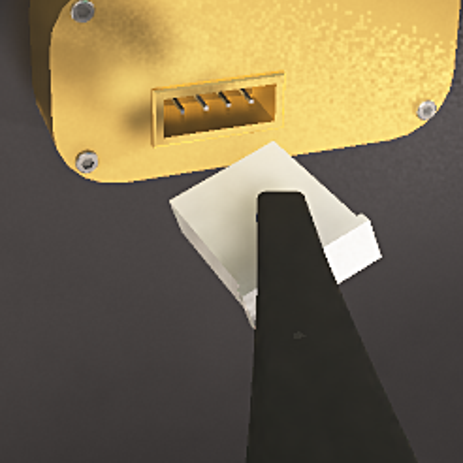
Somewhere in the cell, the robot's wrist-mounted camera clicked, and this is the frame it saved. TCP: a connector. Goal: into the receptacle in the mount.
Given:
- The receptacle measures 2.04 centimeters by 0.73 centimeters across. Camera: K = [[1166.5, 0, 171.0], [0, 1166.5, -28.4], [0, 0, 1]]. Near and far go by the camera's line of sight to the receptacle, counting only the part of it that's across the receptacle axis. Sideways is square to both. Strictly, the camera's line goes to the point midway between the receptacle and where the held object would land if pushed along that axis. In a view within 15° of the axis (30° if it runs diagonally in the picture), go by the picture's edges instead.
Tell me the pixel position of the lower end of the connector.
(227, 185)
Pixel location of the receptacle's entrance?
(220, 110)
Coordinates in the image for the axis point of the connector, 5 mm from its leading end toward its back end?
(241, 199)
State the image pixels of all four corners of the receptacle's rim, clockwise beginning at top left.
(163, 99), (276, 83), (274, 121), (163, 138)
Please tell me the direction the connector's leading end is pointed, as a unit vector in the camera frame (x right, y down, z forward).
[-0.40, -0.30, 0.87]
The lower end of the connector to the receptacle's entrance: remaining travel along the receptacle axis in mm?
13.5 mm
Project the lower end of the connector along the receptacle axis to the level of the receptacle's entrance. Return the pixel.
(200, 146)
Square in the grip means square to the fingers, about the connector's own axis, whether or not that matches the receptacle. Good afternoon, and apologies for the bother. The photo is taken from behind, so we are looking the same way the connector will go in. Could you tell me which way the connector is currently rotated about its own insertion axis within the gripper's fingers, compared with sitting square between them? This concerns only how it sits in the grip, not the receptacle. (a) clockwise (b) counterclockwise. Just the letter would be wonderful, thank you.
b
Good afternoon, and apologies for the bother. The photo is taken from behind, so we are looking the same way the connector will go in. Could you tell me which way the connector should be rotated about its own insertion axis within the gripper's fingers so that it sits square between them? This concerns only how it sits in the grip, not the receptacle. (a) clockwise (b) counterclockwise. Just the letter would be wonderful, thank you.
a
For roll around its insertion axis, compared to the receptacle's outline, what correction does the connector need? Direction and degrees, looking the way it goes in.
Clockwise 20°
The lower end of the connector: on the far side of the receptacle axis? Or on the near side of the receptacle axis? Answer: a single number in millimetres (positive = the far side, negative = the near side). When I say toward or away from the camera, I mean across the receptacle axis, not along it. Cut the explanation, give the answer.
3.5
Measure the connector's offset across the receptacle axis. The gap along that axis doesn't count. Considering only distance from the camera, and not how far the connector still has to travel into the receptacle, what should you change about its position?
Move it closer to the camera
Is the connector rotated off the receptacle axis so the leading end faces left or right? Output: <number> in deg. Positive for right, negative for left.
-6
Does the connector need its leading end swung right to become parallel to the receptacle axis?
yes
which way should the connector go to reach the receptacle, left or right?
right
